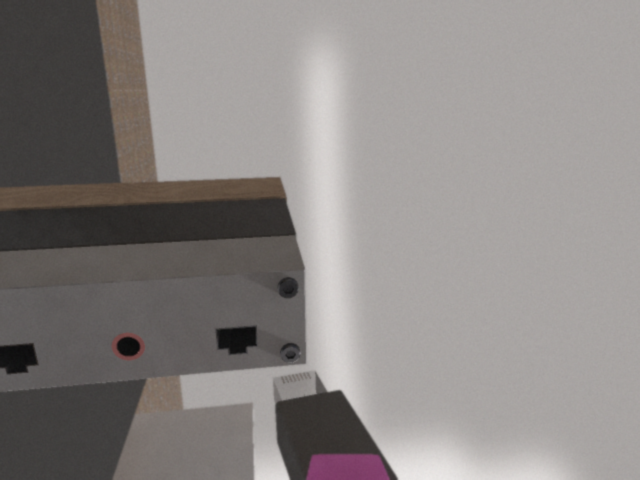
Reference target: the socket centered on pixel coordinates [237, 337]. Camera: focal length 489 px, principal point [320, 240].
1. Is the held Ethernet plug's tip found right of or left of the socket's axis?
right
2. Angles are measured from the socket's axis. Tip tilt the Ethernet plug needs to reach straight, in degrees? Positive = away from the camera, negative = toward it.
-5°
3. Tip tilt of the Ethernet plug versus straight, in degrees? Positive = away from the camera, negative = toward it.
+5°
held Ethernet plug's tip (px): [294, 384]
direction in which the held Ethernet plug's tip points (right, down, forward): [-0.29, -0.23, 0.93]
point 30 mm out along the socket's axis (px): [235, 398]
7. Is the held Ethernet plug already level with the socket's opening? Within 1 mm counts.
no
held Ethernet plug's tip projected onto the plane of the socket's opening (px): [286, 334]
